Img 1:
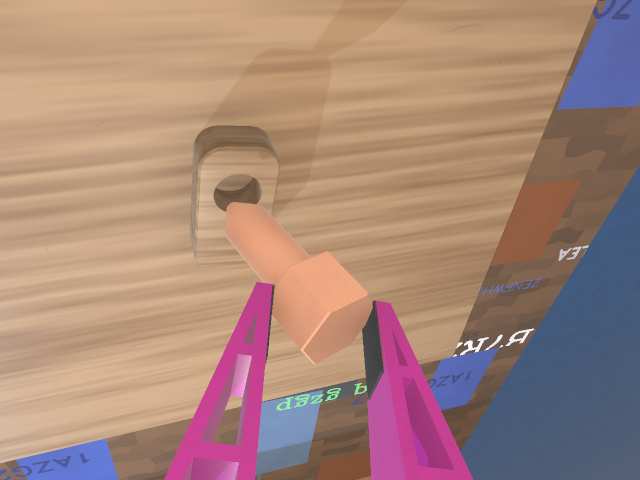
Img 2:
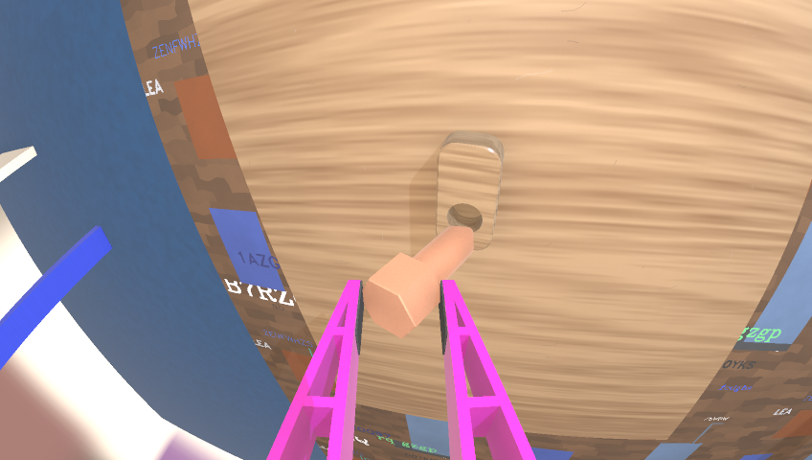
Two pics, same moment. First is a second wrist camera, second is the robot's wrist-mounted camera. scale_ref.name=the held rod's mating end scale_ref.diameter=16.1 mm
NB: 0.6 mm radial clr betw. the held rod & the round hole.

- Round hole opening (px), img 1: x=238, y=194
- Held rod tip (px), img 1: x=232, y=207
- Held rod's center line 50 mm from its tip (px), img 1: x=320, y=307
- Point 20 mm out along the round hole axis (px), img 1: x=248, y=230
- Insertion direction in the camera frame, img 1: [-0.29, -0.66, 0.70]
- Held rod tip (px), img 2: x=468, y=231
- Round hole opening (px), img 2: x=464, y=218
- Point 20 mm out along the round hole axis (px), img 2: x=456, y=244
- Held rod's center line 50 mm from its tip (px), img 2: x=401, y=295
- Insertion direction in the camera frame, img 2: [0.30, -0.60, 0.74]
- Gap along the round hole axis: 8.4 mm
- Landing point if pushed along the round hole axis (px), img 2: x=471, y=221
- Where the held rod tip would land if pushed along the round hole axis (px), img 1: x=228, y=192
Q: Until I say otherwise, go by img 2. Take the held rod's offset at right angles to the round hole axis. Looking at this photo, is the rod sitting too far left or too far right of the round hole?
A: It's sitting too far right.
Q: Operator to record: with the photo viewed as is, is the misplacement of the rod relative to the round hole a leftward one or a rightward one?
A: Rightward
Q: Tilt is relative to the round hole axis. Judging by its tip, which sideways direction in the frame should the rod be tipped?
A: Left
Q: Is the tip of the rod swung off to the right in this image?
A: Yes.
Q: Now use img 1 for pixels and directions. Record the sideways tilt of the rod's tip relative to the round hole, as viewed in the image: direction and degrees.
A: Left, 19°
